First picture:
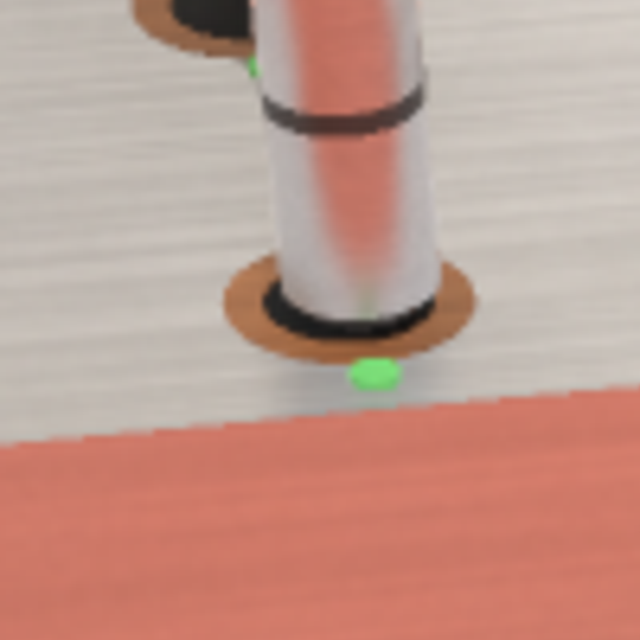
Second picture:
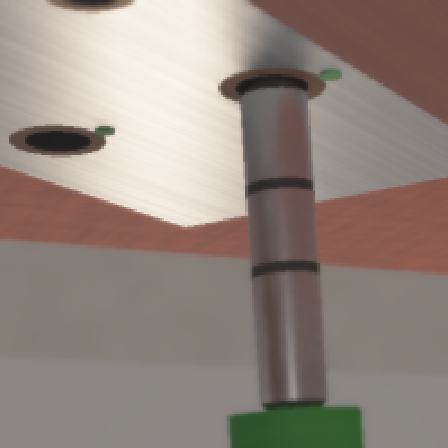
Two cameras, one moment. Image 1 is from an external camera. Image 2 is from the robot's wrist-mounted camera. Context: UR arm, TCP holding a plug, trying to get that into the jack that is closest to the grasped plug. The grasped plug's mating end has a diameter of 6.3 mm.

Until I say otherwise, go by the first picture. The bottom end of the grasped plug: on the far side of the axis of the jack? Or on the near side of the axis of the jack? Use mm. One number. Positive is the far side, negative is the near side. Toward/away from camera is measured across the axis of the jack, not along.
-0.3
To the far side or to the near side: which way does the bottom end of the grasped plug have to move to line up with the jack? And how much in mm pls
far side, 0.3 mm
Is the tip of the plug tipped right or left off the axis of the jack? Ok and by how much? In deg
right, 3 degrees
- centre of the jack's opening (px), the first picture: (349, 302)
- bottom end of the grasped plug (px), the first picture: (363, 299)
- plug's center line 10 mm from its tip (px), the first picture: (341, 74)
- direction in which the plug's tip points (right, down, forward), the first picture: [0.00, 0.77, 0.64]
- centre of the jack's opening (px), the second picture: (272, 87)
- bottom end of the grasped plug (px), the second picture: (273, 87)
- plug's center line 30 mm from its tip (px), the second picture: (294, 412)
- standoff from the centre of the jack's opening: 0.3 mm
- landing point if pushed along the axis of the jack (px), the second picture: (273, 84)
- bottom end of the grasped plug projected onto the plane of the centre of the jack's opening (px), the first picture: (363, 305)
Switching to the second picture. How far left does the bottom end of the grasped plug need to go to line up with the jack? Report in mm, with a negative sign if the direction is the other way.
0.1
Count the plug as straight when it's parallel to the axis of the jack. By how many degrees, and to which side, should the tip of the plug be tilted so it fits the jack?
2° to the right
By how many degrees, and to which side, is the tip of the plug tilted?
2° to the left
